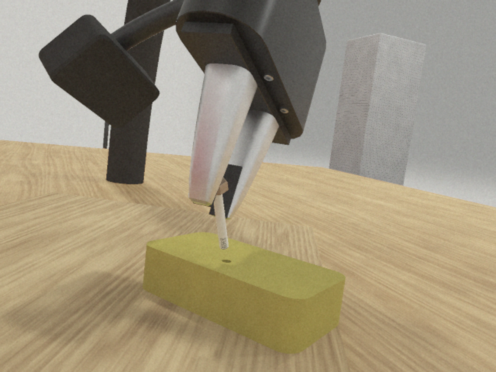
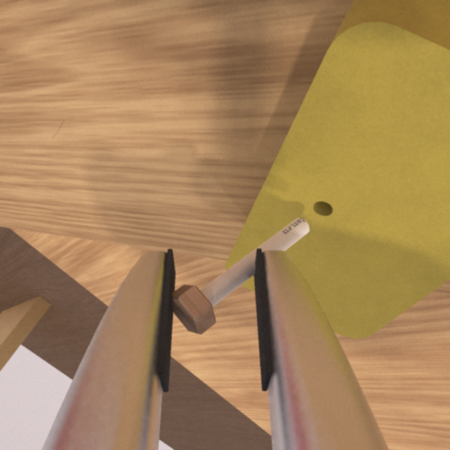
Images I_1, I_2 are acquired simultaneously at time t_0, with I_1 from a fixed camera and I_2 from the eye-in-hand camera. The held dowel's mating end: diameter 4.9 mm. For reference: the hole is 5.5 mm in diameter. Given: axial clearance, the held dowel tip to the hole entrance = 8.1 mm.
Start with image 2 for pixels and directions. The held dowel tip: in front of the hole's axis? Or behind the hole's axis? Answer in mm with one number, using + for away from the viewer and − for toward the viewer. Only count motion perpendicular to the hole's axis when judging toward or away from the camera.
-1
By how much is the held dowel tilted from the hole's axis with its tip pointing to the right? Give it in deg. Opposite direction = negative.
25
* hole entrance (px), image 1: (226, 261)
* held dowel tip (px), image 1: (224, 247)
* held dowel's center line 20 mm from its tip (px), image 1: (220, 217)
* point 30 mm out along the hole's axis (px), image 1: (232, 207)
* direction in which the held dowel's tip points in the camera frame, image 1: [0.07, 0.87, 0.49]
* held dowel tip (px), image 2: (304, 224)
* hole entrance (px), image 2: (322, 208)
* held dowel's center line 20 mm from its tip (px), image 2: (251, 264)
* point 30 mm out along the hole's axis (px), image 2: (291, 295)
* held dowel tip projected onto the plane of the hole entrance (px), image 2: (312, 203)
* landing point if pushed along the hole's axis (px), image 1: (222, 262)
